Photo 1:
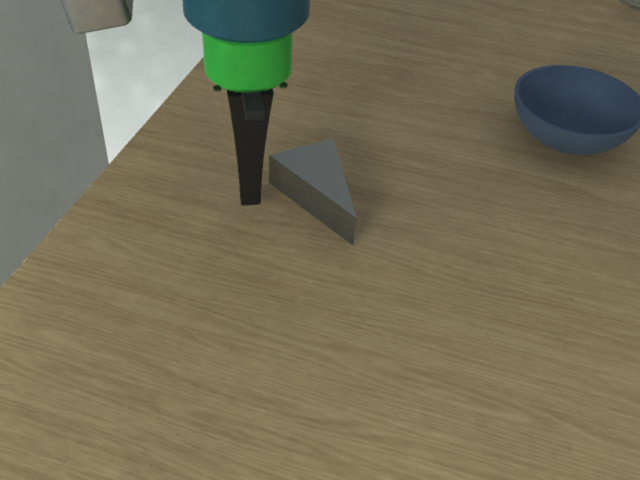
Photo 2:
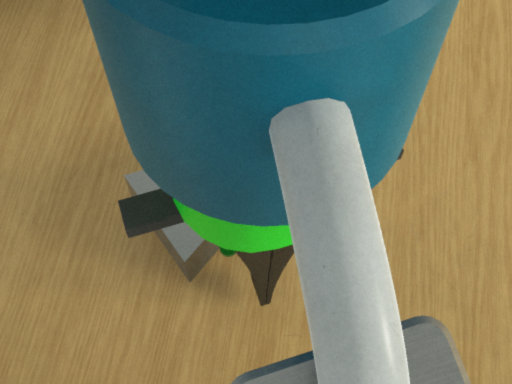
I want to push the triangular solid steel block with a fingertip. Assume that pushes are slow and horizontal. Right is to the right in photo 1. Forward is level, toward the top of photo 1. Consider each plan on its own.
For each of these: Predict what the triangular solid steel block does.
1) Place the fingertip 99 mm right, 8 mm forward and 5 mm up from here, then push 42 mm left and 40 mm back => It slides, and turns clockwise by about 20° (seen from above).
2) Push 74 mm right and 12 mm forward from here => It slides, and turns counterclockwise by about 45° (seen from above).
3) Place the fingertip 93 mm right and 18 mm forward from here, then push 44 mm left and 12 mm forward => It slides, and turns counterclockwise by about 25° (seen from above).
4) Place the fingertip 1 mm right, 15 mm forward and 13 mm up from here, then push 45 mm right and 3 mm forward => It slides, and turns clockwise by about 20° (seen from above).
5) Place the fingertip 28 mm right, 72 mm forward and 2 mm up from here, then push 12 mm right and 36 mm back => It slides along with almost no turn.
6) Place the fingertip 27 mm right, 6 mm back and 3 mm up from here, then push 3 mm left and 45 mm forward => It slides, and turns clockwise by about 25° (seen from above).
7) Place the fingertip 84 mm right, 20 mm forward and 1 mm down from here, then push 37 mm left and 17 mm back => It slides, and turns clockwise by about 35° (seen from above).
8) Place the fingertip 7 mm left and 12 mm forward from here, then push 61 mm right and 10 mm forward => It slides, and turns clockwise by about 35° (seen from above).
